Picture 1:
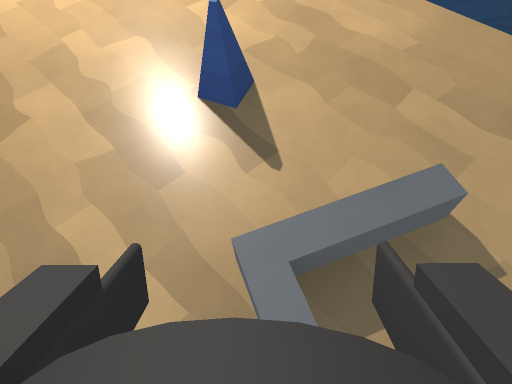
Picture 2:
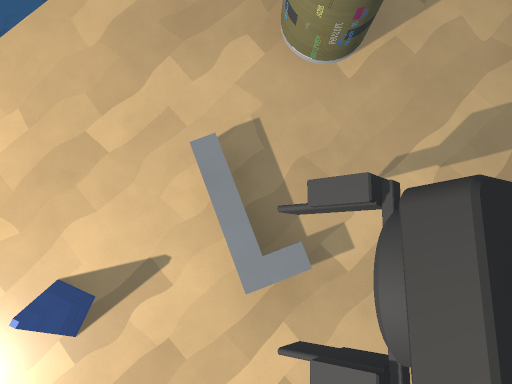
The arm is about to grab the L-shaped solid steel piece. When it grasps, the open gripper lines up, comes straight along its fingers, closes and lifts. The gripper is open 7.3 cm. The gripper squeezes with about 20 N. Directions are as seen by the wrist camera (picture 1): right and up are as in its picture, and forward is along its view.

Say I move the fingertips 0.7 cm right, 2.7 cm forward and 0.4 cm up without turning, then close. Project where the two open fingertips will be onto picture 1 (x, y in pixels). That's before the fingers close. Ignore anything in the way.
(185, 249) and (367, 248)

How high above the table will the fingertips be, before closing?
2.9 cm

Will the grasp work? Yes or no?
No
